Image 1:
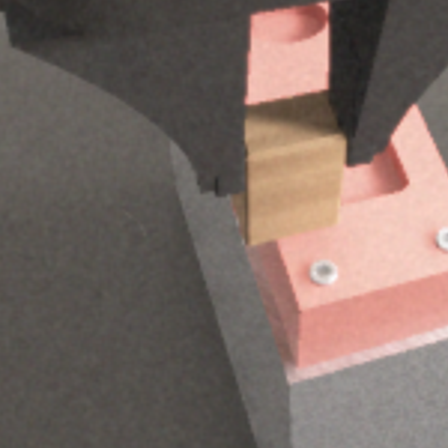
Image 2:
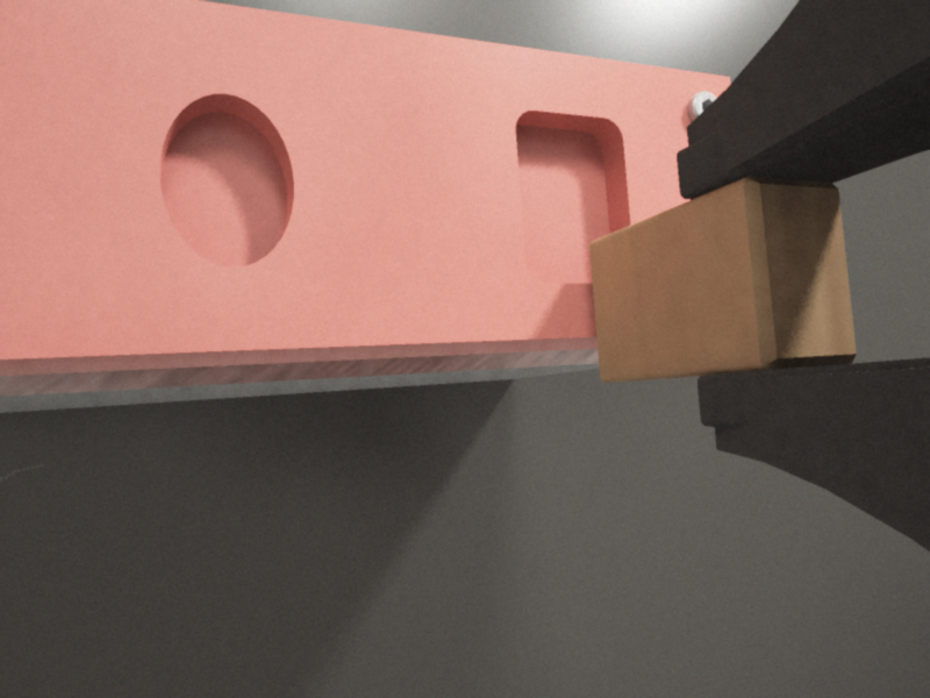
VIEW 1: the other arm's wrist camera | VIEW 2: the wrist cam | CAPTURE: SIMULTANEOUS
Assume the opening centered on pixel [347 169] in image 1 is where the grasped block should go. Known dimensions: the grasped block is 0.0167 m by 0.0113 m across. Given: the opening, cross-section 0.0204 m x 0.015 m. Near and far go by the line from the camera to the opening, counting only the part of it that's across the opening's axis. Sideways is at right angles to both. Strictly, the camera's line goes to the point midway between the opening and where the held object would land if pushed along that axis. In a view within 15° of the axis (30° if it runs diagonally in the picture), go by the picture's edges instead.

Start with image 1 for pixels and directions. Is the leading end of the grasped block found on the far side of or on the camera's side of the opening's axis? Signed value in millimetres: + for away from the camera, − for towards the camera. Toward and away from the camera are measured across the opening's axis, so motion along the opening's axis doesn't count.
-10.5
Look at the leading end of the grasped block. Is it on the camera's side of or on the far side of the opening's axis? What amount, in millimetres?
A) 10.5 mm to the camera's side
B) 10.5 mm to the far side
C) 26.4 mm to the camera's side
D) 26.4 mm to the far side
A
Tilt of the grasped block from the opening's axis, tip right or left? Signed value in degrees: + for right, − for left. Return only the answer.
0
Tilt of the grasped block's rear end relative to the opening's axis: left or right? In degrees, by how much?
0°
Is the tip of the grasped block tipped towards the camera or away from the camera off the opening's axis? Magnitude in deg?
0°
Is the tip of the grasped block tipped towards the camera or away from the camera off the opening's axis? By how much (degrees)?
0°
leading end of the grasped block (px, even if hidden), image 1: [284, 212]
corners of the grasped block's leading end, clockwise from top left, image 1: [236, 201], [317, 182], [333, 224], [250, 244]
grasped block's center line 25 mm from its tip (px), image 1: [287, 124]
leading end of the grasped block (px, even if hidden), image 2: [630, 311]
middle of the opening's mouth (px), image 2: [576, 197]
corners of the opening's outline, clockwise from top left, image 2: [513, 108], [621, 119], [635, 282], [527, 283]
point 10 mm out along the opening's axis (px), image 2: [626, 170]
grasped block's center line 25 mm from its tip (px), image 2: [800, 272]
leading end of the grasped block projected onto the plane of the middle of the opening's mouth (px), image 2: [629, 311]
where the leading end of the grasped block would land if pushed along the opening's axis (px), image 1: [284, 213]
